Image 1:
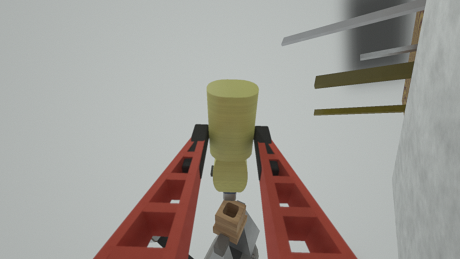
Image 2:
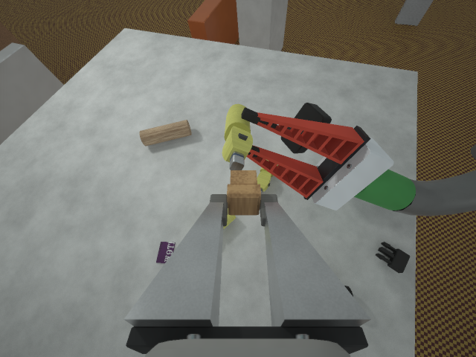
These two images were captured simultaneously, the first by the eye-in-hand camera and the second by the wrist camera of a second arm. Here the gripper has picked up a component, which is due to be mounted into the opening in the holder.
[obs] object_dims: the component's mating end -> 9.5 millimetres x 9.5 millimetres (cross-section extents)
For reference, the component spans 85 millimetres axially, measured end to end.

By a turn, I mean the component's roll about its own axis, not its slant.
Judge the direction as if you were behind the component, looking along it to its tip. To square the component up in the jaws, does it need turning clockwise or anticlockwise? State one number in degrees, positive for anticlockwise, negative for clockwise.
0
